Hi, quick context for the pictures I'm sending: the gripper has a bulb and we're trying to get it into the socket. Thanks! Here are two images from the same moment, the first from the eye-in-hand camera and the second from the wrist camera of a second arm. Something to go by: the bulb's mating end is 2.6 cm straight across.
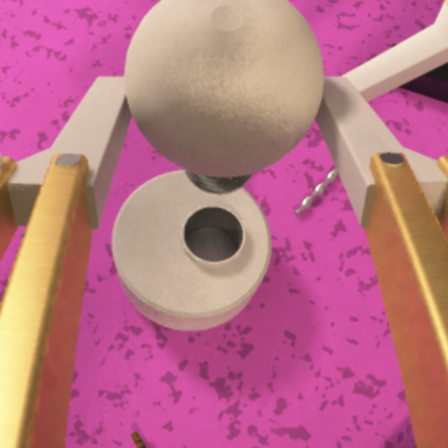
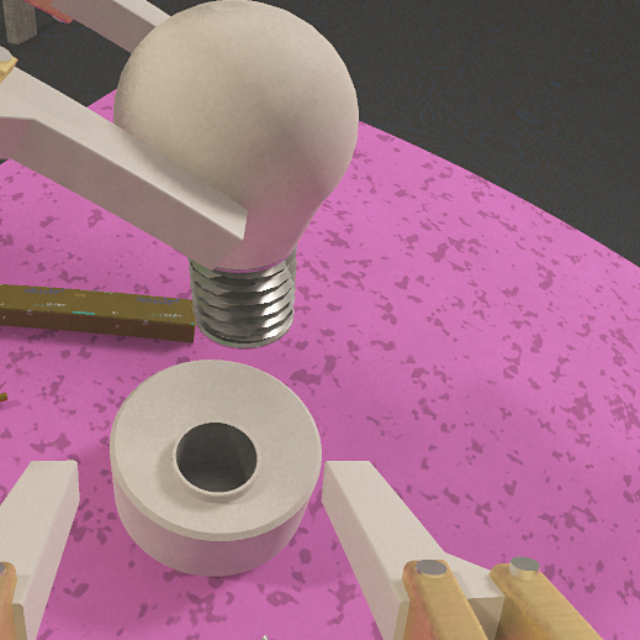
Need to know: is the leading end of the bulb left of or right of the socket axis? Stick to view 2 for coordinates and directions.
right
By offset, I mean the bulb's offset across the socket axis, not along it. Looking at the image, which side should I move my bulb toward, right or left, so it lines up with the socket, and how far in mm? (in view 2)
Left, 2.0 mm
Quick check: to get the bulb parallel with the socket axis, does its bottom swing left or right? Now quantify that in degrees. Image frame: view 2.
8 deg left
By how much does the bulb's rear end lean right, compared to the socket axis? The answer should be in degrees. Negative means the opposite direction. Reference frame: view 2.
-8
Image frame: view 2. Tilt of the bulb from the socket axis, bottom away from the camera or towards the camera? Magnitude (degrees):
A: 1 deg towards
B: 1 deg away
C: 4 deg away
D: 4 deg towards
D
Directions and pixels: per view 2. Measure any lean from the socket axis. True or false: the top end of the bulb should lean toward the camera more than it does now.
True
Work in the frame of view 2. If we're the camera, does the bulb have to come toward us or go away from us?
toward us
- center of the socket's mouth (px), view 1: (213, 233)
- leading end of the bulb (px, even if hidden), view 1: (219, 160)
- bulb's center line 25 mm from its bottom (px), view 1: (221, 130)
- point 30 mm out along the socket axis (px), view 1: (219, 206)
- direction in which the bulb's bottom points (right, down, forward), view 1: [0.00, 0.48, 0.88]
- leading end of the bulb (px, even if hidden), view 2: (244, 317)
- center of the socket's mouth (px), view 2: (216, 456)
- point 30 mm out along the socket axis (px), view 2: (224, 403)
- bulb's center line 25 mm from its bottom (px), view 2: (241, 238)
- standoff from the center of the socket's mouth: 64.1 mm
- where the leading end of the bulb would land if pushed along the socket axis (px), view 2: (223, 449)
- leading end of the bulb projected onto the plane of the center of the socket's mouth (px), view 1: (206, 229)
